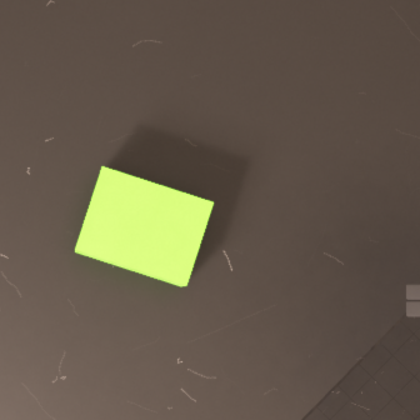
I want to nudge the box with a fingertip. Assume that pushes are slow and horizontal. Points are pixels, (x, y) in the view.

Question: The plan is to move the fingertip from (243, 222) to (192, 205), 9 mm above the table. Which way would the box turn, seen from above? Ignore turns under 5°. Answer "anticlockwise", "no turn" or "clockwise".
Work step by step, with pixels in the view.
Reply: In the view, it goes mostly left.
The center of mass is at (142, 227).
The push's line passes above the center of mass.
Pushing left, above the center of mass, turns it counterclockwise.
Answer: anticlockwise
